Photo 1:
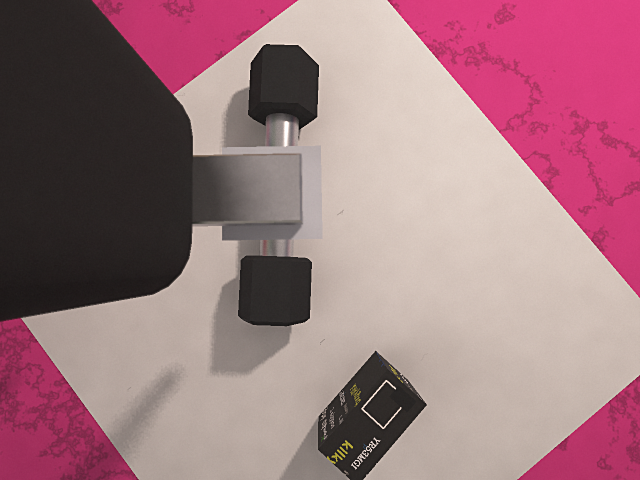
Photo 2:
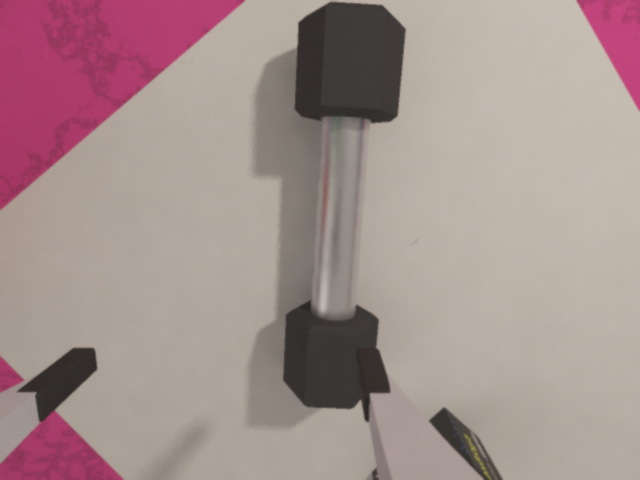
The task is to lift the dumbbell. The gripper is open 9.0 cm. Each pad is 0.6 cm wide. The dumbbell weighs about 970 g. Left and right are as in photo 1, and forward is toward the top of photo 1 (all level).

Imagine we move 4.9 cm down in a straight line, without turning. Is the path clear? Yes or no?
Yes
